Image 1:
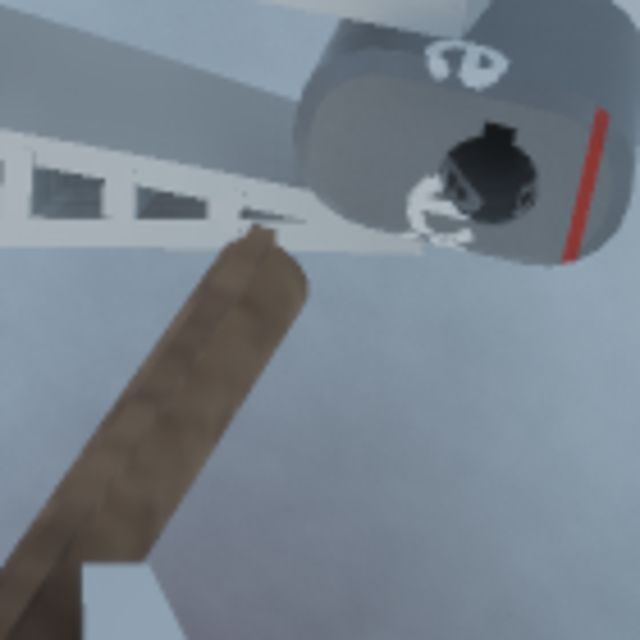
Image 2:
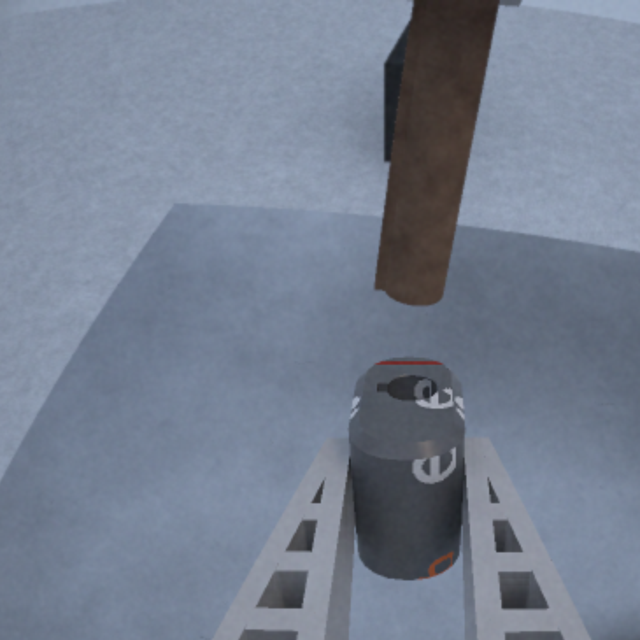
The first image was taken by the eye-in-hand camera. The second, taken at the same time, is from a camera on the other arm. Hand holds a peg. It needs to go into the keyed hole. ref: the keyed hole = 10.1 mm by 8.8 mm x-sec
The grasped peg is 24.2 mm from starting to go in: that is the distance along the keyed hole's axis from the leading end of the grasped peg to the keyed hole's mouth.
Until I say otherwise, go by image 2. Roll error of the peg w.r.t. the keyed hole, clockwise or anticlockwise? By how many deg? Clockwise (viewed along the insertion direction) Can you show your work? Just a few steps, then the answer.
Across its leading end, its midline runs from [379, 286] to [448, 294]
Matched to the keyed hole, that would run from [379, 285] to [448, 294]
So it's rolled about 1° anticlockwise
Answer: anticlockwise, 1°
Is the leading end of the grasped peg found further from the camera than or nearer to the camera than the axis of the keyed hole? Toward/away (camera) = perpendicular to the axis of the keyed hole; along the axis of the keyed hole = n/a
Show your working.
Image 2: leading end at [413, 290], keyed hole at [411, 387]
Image 1: leading end at [262, 278], keyed hole at [489, 181]
Let g be the gap along the axis, d the offset away from image 2's camera, and s the offset to the right in image 2
s ≈ 0.5 mm
In image 2 it looks 13.2 mm out along the axis: 0.87 g + 0.5 d = 13.2
In image 1 it looks -15.4 mm across the axis (right is positive): 1.0 d + 0.1 s = -15.4
Solving: g = 24.1 mm, d = -15.4 mm
Answer: nearer
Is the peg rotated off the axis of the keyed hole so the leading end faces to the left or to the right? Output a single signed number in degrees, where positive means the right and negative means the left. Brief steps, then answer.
Leading end at [413, 290]
30 mm back along its center line: [449, 76]
If it were straight, that would be at [412, 68]
The difference has a component of 36.2 px to the right
At about 8.48 px/mm, that's 36.2 / 8.48 = 4.3 mm
Its tail end leans asin(4.3 / 30) = 8° that way, so its leading end points to the left
Answer: -8
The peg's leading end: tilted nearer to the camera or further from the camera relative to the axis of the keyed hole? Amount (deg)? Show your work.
If it were straight, the peg would be seen about 68° from end-on
It's seen about 60° from end-on
Its tail end leans 68 - 60 = 8° nearer to the camera, so its leading end points further from the camera
Answer: further, 8°
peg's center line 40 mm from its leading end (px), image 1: [38, 617]
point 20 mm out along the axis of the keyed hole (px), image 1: [457, 288]
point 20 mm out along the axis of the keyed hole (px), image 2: [410, 277]
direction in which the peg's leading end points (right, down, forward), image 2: [-0.15, 0.70, 0.70]
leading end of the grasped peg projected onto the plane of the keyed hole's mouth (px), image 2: [415, 437]
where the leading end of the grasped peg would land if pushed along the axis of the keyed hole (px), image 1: [322, 151]
